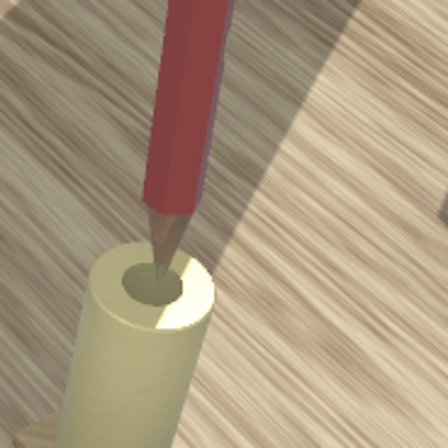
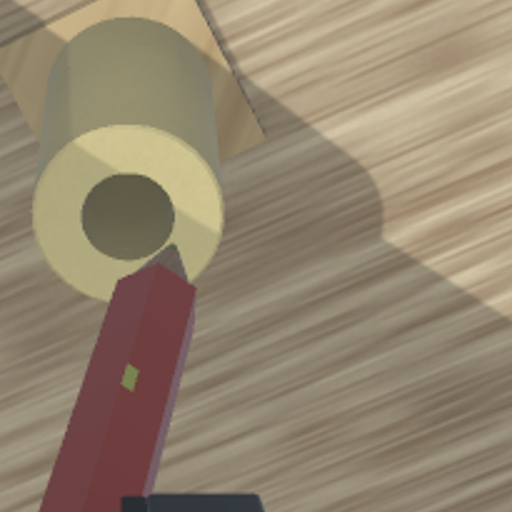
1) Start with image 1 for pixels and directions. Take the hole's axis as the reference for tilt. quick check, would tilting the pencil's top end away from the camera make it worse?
yes
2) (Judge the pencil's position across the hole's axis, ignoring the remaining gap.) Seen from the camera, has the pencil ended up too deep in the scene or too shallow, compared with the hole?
Too shallow
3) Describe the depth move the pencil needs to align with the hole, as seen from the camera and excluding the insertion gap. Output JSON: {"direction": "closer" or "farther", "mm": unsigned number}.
{"direction": "farther", "mm": 5}
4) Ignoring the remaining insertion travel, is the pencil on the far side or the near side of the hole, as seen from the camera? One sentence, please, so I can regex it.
It is on the near side.
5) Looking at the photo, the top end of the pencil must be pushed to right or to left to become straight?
right
